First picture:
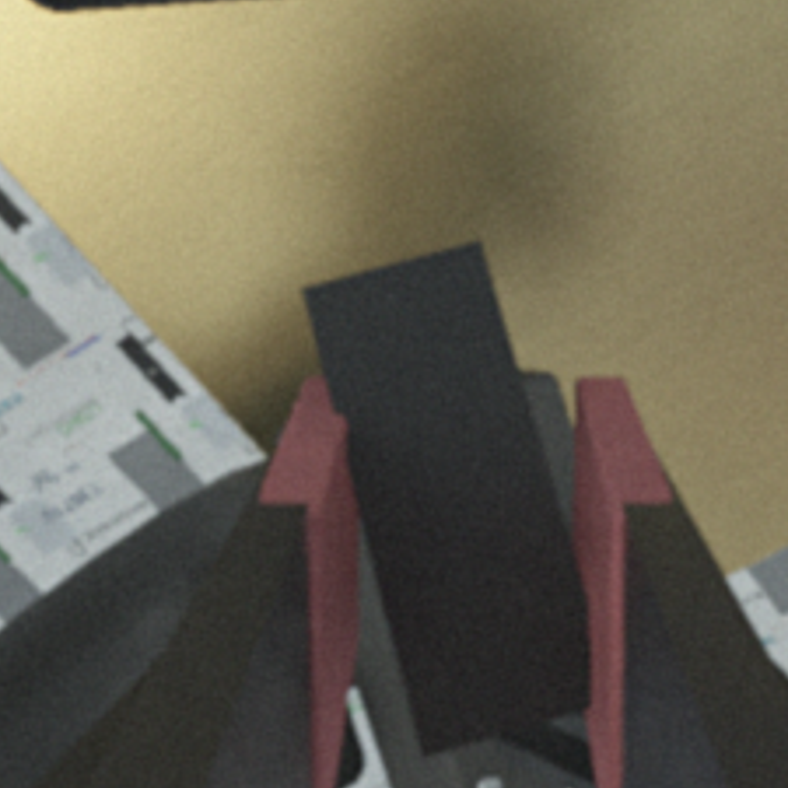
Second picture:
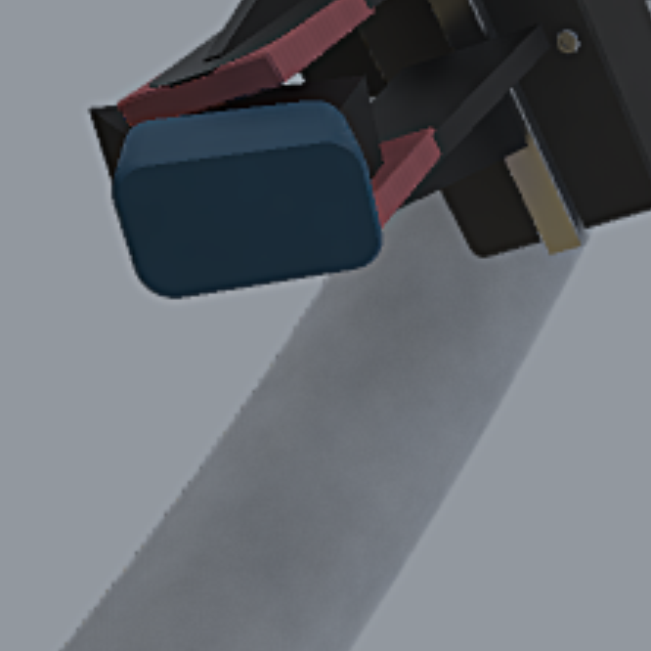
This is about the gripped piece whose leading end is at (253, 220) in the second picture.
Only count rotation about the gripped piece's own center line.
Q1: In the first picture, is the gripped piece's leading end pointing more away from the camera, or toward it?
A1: away
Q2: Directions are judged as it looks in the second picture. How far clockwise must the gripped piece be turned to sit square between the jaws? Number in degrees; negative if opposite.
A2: -16
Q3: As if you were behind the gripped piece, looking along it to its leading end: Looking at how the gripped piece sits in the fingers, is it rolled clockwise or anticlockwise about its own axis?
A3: anticlockwise
